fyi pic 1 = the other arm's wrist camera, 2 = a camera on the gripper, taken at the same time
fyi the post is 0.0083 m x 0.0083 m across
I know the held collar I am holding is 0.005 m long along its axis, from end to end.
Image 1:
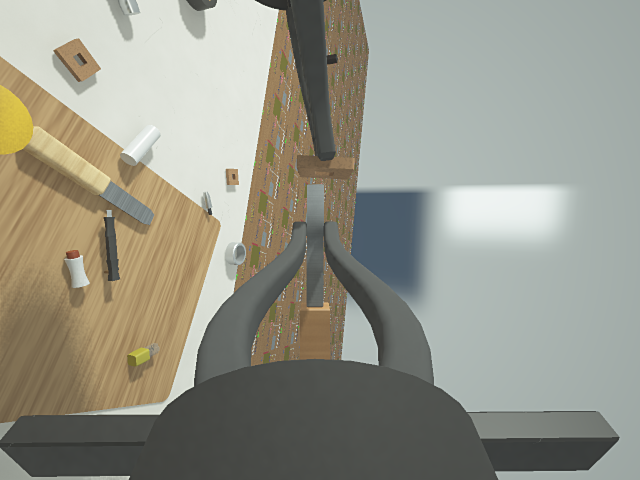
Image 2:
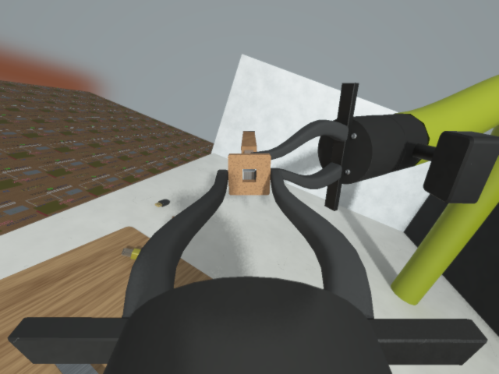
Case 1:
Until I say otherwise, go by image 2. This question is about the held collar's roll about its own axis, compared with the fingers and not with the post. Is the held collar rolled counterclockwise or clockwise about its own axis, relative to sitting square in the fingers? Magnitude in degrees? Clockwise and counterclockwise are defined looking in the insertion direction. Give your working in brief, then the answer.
Across its leading end, its midline runs from x=228, y=173 to x=269, y=173
Square in the fingers, that would run from x=228, y=173 to x=269, y=173
So it's rolled about 0°
Final answer: 0°

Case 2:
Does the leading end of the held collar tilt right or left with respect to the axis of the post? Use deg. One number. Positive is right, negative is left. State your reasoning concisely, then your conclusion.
Leading end at x=249, y=173
10 mm back along its center line: x=249, y=178
If it were straight, that would be at x=249, y=178
The difference has a component of 0.1 px right
At about 1.62 px/mm, that's 0.1 / 1.62 = 0.1 mm
Its tail end leans asin(0.1 / 10) = 1° that way, so its leading end points left
Final answer: -1

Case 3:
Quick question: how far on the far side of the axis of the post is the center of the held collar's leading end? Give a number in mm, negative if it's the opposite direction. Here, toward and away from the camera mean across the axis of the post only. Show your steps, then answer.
Image 2: leading end at x=249, y=173, post at x=249, y=176
Image 1: leading end at x=324, y=173, post at x=315, y=185
Let g be the gap along the axis, d the offset away from image 2's camera, and s the offset to the right in image 2
s ≈ 0.1 mm
In image 2 it looks -2.3 mm out along the axis: 0.35 g + 0.94 d = -2.3
In image 1 it looks 5.6 mm out along the axis: 0.99 g + 0.15 s = 5.6
Solving: g = 5.6 mm, d = -4.5 mm
Final answer: -4.5

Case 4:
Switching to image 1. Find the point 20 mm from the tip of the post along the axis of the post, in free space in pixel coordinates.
x=315, y=144

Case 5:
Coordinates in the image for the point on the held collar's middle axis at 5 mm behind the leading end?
x=324, y=163

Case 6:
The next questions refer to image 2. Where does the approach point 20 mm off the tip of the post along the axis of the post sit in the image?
x=249, y=188

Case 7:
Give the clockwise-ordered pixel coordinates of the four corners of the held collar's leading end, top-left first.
x=228, y=153, x=270, y=153, x=268, y=192, x=229, y=192

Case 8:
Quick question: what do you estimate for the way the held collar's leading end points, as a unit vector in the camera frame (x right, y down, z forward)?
[-0.01, -0.35, 0.94]

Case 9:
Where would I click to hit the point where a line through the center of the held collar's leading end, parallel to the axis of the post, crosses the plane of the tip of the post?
x=249, y=170

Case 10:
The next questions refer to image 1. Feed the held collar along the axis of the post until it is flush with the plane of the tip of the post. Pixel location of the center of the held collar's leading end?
x=324, y=185

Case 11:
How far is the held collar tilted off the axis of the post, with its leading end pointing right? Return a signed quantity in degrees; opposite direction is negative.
-3
